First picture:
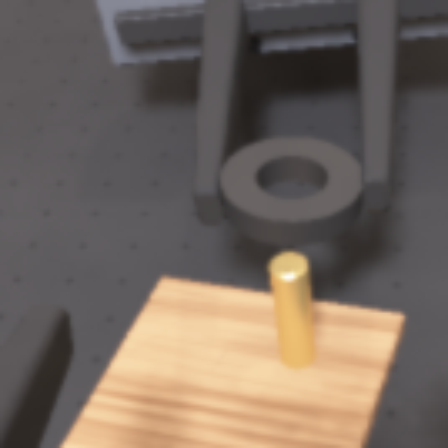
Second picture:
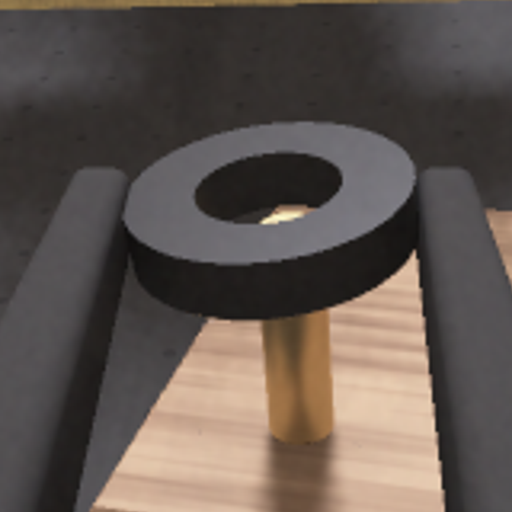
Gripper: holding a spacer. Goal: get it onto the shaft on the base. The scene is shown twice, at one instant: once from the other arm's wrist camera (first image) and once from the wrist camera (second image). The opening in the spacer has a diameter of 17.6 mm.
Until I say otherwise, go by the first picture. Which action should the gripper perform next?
Swing the spacer's rear end 4° to the left, pivoting on its lower end. Shift the spacer 15.3 mm toward the viewer. Then slide it straight on.
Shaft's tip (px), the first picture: (288, 263)
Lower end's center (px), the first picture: (292, 202)
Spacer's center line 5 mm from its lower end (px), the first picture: (292, 185)
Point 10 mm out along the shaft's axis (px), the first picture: (285, 231)
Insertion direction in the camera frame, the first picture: [0.07, 0.70, 0.71]
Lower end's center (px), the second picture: (276, 242)
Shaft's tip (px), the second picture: (288, 227)
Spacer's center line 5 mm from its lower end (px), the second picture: (271, 205)
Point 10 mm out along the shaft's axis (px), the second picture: (284, 159)
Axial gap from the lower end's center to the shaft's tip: 6.7 mm
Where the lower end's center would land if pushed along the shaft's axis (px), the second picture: (279, 289)
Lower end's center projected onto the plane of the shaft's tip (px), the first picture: (294, 223)
